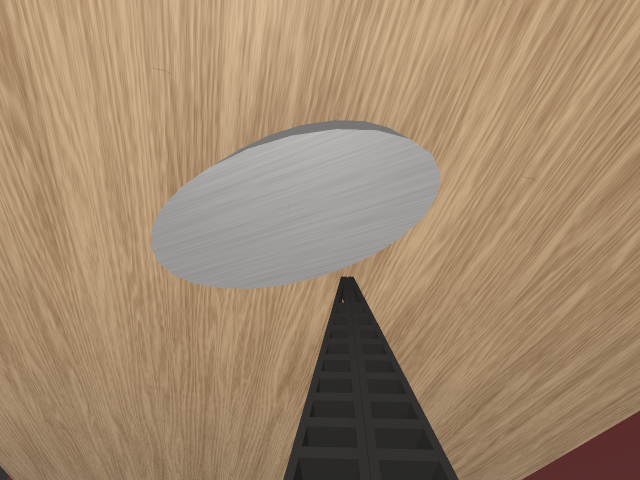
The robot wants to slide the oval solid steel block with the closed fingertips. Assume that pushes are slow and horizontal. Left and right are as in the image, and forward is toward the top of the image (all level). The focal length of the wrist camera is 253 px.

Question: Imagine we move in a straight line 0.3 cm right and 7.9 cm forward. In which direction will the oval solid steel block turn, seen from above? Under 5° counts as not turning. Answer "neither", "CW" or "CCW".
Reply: CCW
